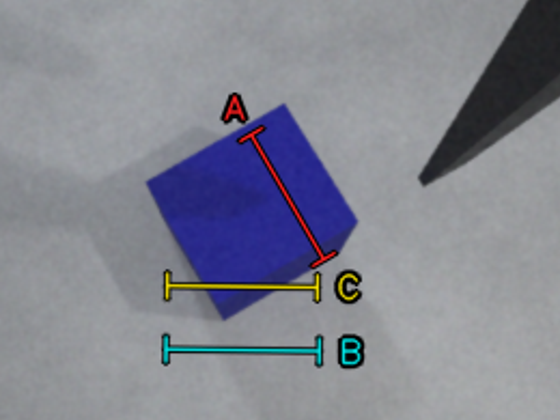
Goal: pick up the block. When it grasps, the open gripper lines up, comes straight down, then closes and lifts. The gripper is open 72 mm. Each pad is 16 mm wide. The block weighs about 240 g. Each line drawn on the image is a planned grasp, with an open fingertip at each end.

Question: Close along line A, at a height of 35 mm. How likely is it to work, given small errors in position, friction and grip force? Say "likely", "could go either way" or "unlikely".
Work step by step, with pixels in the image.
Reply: Open fingertips: (251, 134) and (323, 259)
Way in: clear.
The fingers overlap it by 22 mm from their tips.
Width at the pads: 64 mm
Once gripped, the pads press on it head-on.
Weight: about 240 g
Center of mass: (251, 221), 20 mm horizontally from the middle of where it's gripped
The pads can hold that.
Answer: likely
